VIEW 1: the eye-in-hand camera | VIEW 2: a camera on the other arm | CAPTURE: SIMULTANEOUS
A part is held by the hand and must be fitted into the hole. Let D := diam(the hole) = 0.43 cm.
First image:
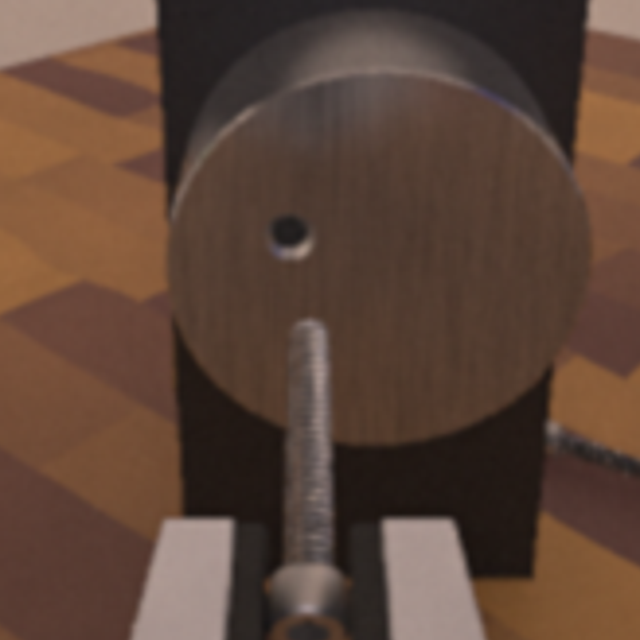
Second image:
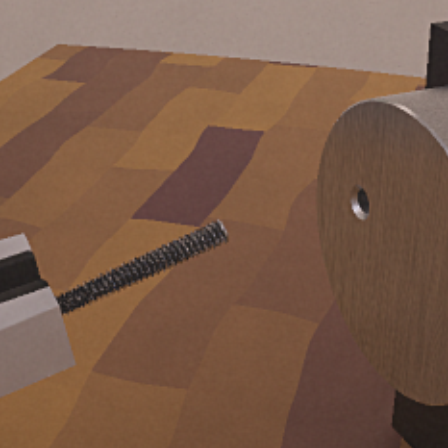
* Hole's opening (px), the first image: (289, 236)
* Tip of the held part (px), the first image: (310, 334)
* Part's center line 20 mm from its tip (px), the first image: (309, 502)
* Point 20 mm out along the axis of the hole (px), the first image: (286, 322)
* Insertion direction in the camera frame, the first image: [0.00, -0.39, 0.92]
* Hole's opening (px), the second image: (359, 202)
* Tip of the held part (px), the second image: (223, 230)
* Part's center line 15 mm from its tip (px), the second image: (134, 271)
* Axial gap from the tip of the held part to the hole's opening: 26.1 mm
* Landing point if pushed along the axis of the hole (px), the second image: (368, 195)
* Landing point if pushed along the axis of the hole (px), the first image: (310, 218)
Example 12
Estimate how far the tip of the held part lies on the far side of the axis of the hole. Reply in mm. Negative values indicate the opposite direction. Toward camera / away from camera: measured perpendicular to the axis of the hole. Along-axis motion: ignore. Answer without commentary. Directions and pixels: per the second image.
-3.3
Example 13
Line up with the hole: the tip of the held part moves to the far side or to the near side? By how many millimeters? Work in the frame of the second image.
3.3 mm to the far side
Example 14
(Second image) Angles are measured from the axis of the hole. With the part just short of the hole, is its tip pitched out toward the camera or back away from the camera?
Out toward the camera
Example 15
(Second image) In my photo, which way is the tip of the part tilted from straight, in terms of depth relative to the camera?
Toward the camera
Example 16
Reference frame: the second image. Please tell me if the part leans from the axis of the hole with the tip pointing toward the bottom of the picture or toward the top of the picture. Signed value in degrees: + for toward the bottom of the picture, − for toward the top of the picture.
-11
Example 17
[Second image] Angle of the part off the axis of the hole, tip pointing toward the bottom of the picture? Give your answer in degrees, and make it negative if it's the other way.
-11
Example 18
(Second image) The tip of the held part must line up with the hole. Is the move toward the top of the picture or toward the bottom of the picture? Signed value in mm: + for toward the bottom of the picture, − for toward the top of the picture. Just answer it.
0.7
